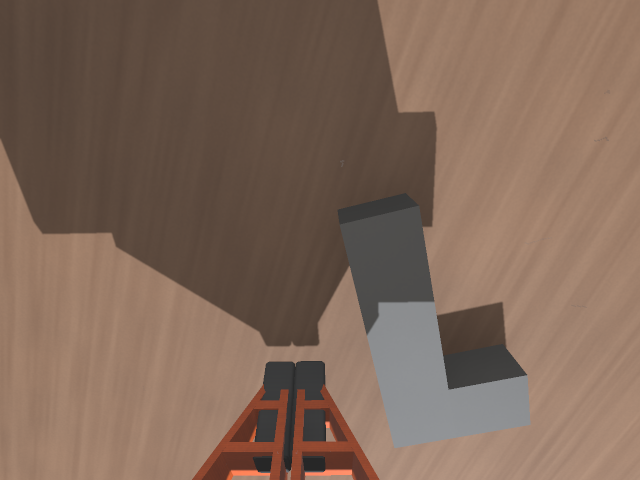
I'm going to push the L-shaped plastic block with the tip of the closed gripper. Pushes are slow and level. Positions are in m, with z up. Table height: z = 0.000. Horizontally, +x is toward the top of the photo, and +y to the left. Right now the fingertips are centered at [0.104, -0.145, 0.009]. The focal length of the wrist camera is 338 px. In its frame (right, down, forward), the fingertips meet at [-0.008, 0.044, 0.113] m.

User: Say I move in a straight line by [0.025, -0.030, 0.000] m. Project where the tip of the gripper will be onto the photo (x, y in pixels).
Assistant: [392, 304]

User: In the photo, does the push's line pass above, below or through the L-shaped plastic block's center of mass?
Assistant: Above it

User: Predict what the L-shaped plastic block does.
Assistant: It slides, and turns clockwise by about 25° (seen from above).
